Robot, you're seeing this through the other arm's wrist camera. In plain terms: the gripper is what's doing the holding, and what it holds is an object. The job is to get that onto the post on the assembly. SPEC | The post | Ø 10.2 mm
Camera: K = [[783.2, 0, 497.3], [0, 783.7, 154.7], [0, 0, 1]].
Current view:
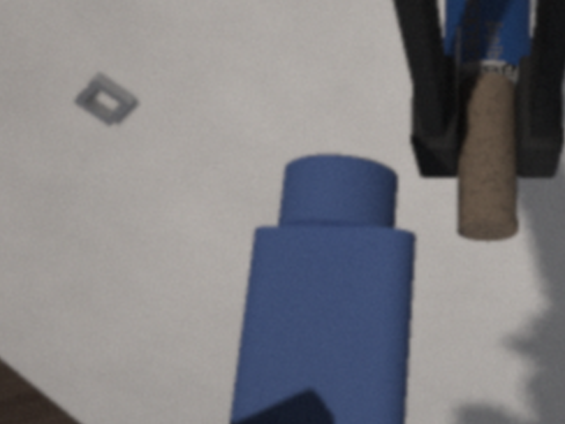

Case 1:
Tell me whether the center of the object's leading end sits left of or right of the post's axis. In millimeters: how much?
left, 22 mm
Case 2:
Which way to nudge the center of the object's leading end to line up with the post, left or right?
right
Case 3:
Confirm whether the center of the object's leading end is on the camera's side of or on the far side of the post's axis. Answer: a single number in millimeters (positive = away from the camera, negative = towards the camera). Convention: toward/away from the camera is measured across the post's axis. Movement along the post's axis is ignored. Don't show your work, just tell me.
-24
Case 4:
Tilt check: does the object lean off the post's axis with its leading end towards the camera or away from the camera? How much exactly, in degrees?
towards, 6°
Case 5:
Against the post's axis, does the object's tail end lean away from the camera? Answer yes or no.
yes
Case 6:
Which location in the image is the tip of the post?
[487, 231]
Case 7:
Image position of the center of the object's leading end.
[342, 172]
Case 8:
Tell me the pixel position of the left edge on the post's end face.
[456, 230]
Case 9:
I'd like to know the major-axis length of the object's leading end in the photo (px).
114 px
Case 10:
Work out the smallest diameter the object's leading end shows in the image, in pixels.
35 px
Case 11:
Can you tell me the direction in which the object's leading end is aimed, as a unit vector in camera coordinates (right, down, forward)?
[0.02, -0.94, 0.34]
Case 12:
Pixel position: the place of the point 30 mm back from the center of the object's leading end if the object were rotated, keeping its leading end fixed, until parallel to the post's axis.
[321, 403]
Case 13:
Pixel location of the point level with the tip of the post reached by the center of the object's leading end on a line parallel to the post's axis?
[342, 166]
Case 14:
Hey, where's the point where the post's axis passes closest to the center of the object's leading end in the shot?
[487, 236]
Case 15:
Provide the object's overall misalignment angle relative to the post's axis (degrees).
6°
